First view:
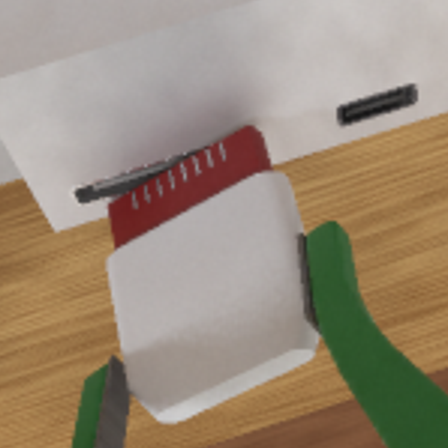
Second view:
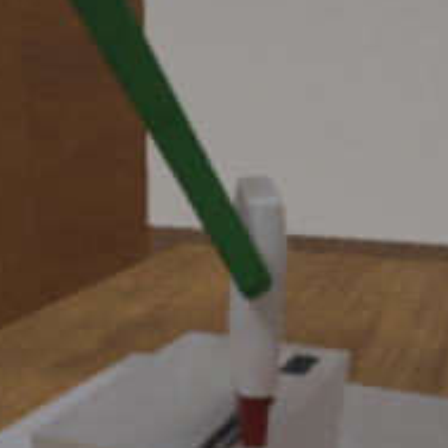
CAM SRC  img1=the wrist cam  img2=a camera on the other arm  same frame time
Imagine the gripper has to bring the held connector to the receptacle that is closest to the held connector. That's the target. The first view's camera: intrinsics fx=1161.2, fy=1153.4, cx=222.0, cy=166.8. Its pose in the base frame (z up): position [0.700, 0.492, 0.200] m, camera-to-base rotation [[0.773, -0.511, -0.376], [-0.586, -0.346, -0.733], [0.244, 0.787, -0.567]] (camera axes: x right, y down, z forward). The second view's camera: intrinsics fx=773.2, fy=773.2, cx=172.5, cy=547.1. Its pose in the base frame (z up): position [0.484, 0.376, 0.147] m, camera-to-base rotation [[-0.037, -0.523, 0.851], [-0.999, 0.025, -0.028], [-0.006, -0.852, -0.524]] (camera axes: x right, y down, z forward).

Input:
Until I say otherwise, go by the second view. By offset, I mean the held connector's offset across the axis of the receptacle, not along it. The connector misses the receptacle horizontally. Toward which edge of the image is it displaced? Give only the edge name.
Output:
right
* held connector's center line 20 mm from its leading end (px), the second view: (253, 308)
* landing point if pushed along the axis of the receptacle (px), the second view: (248, 416)
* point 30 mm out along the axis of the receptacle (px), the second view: (247, 254)
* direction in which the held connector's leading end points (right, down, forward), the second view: [0.01, 0.83, 0.56]
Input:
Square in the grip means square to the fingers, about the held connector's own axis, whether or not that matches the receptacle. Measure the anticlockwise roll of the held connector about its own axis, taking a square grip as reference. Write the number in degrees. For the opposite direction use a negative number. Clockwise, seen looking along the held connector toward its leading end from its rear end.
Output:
+1
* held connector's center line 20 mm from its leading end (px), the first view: (207, 274)
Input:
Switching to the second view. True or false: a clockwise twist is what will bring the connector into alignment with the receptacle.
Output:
True
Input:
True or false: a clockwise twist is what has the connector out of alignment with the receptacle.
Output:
False
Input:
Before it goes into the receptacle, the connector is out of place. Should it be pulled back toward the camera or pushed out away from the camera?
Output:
Pulled back
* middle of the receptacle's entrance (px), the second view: (240, 422)
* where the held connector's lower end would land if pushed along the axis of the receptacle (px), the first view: (182, 166)
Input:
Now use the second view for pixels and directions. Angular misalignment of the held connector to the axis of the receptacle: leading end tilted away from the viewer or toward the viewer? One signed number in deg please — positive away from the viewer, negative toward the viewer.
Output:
+3
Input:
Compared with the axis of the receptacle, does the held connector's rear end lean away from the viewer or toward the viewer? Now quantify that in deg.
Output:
toward, 3 deg
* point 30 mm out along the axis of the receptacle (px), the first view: (206, 328)
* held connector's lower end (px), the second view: (248, 413)
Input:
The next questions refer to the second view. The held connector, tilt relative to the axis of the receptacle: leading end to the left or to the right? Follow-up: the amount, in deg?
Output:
0 deg
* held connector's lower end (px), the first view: (183, 170)
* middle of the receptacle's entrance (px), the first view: (162, 171)
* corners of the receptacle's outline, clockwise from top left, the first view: (72, 190), (247, 136), (251, 152), (80, 205)
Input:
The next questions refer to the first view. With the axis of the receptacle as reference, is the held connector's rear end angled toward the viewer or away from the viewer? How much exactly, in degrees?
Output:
away, 1 deg
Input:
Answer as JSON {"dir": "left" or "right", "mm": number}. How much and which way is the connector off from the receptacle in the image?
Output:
{"dir": "right", "mm": 3}
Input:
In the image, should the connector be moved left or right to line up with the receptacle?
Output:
Left
